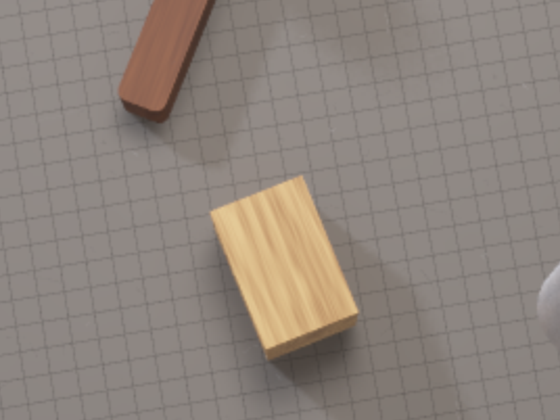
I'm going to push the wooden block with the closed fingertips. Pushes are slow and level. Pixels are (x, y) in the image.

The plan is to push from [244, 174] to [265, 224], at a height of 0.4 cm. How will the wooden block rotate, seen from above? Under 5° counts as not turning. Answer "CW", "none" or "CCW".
none

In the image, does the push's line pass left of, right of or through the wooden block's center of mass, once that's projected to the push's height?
Through it

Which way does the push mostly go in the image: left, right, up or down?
down
